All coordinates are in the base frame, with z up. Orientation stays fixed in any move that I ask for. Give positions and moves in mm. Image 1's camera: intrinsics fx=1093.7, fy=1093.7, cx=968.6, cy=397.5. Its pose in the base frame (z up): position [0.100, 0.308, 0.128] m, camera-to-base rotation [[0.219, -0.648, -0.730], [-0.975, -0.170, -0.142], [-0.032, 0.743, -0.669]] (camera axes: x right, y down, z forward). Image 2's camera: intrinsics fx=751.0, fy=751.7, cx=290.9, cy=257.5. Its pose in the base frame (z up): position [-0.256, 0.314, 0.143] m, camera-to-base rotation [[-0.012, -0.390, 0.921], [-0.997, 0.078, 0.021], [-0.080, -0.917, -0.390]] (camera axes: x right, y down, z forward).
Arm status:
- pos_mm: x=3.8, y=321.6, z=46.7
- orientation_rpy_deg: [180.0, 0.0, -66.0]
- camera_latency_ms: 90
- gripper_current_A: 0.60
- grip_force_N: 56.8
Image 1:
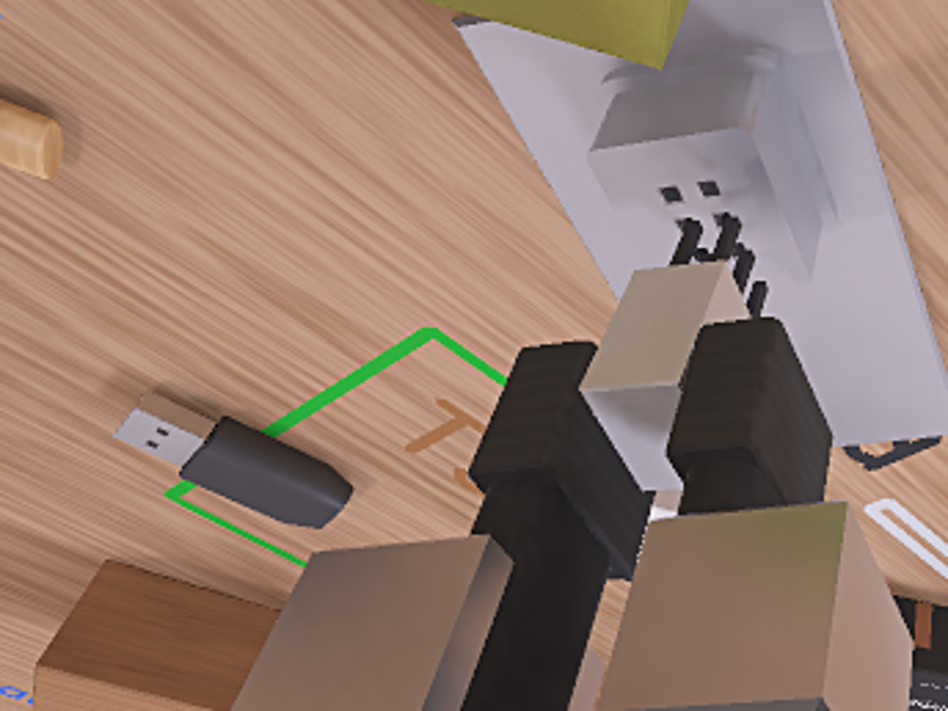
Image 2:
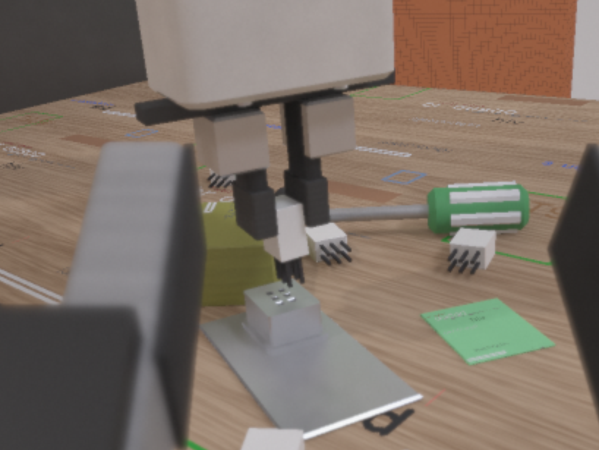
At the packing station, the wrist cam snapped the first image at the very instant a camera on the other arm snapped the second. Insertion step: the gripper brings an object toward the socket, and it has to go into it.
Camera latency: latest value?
90 ms
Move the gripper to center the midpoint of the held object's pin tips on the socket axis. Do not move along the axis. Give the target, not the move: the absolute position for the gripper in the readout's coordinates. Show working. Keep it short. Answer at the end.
Now at x=3.8, y=321.6, z=46.7
Move by x=-0.8, y=4.2, z=0.0
x: 3.8 - 0.8 = 3.0
y: 321.6 + 4.2 = 325.8
z: 46.7 + 0.0 = 46.7
So: x=3.0, y=325.8, z=46.7
